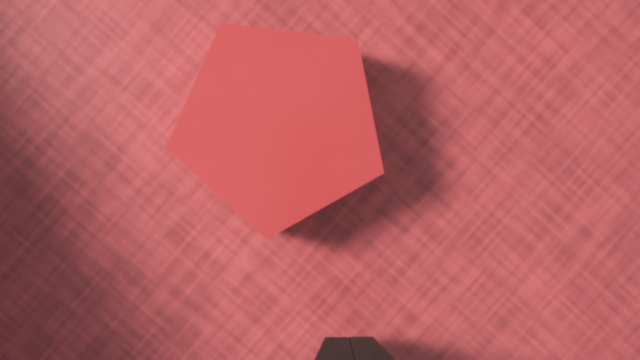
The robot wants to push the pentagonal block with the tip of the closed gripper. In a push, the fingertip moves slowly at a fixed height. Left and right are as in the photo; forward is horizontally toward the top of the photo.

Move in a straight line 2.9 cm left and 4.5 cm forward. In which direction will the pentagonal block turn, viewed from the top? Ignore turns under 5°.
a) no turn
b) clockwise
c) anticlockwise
b
